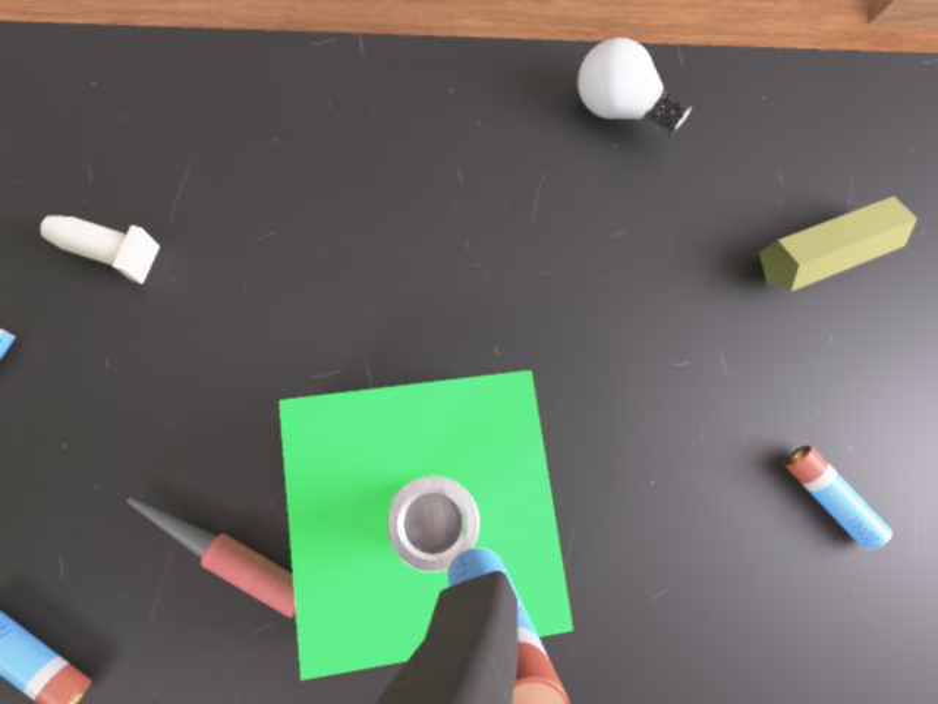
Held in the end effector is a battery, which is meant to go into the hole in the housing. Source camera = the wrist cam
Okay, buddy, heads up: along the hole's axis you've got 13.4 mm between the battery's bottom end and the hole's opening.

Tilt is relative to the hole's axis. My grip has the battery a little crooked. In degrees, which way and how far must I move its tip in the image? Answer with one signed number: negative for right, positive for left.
-3°

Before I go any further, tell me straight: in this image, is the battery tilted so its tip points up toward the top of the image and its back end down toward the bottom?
Yes

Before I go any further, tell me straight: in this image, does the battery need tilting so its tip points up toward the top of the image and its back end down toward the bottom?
No

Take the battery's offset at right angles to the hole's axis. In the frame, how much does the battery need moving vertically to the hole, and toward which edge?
11.3 mm, toward the top edge

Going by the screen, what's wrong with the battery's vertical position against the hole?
It's low
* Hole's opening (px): [433, 523]
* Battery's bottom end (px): [475, 574]
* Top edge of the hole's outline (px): [433, 492]
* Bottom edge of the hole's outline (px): [433, 554]
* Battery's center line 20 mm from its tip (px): [491, 619]
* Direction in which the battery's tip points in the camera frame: [-0.17, -0.12, 0.98]
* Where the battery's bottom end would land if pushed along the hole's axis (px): [468, 567]
